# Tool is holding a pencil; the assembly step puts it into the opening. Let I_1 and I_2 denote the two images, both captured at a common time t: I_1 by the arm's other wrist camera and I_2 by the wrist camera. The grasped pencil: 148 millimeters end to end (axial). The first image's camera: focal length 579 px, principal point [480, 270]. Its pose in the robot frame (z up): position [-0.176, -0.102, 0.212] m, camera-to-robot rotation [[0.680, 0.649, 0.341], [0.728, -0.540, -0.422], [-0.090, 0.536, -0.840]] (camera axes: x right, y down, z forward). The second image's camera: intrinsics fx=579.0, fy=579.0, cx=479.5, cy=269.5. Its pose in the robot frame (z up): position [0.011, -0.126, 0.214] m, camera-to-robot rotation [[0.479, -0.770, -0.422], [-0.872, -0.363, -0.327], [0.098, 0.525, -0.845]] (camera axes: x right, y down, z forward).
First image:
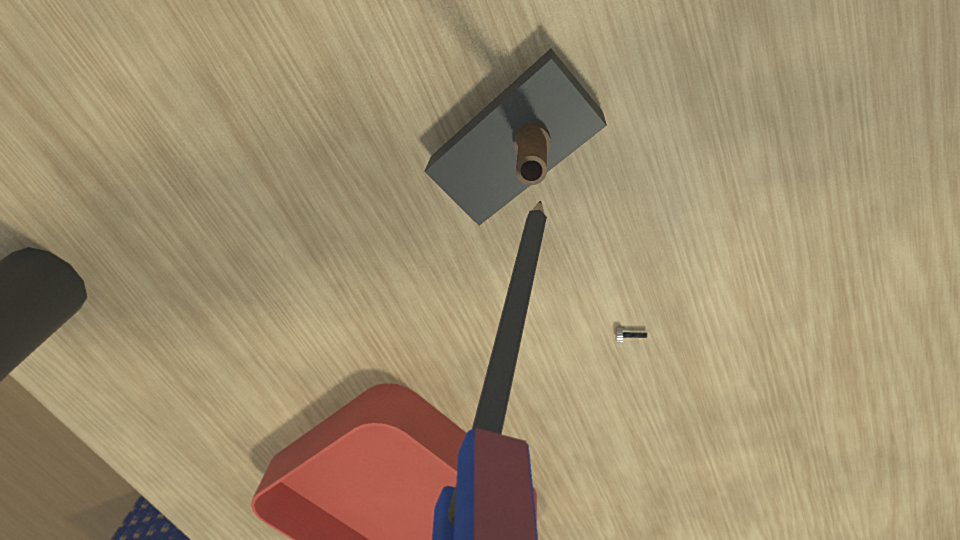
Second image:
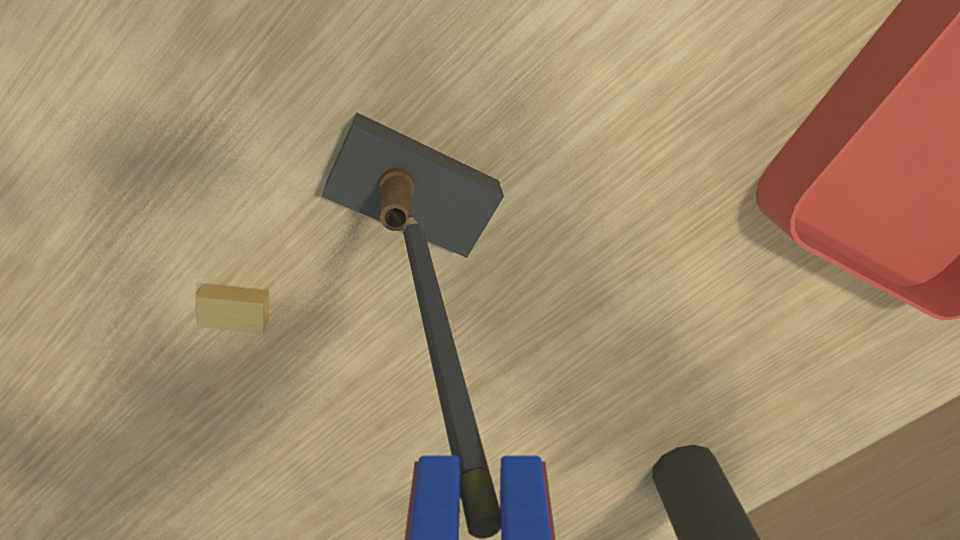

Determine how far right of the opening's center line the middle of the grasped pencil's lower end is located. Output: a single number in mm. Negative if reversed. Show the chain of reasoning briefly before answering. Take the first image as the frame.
Leading end at [540, 201], opening at [531, 170]
Gap along the axis ≈ 12.5 mm
Pushed straight in, it lands at [540, 189]
Its miss has a component of 9.3 px right
Scale that way ≈ 2.25 px/mm
Offset = 9.3 / 2.25 = 4.1 mm
Final answer: 4.1

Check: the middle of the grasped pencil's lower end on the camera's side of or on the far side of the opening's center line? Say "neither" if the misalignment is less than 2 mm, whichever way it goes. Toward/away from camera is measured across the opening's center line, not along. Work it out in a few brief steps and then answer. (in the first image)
The first image: leading end at [540, 201], opening at [531, 170]
The second image: leading end at [409, 215], opening at [395, 217]
Let g be the gap along the axis, d the offset away from the first image's camera, and s the offset to the right in the first image
s ≈ 4.1 mm
In the first image it looks 13.0 mm out along the axis: 0.39 g + 0.92 d - 0.02 s = 13.0
In the second image it looks -1.4 mm out along the axis: 0.45 g - 0.41 d - 0.79 s = -1.4
Solving: g = 12.3 mm, d = 9.0 mm
Final answer: far side

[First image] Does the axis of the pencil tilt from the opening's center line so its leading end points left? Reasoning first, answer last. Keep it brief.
Leading end at [540, 201]
50 mm back along its center line: [523, 271]
If it were straight, that would be at [539, 262]
The difference has a component of 15.9 px left
At about 2.78 px/mm, that's 15.9 / 2.78 = 5.7 mm
Its rear end leans asin(5.7 / 50) = 7° that way, so its leading end points right
Final answer: no

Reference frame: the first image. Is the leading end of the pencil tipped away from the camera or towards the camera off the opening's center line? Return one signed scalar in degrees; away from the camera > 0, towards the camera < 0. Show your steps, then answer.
If it were straight, the pencil would be seen about 26° from end-on
It's seen about 31° from end-on
Its rear end leans 31 - 26 = 5° away from the camera, so its leading end points towards the camera
Final answer: -5
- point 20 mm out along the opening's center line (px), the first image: [530, 189]
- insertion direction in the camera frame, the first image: [0.09, -0.54, 0.84]
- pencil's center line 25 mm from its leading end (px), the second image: [417, 247]
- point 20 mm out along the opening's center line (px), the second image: [394, 238]
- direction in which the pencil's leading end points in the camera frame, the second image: [-0.22, -0.58, 0.79]
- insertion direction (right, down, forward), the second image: [-0.10, -0.53, 0.85]
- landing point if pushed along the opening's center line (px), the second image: [409, 203]

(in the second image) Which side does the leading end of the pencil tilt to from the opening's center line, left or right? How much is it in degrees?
7° left
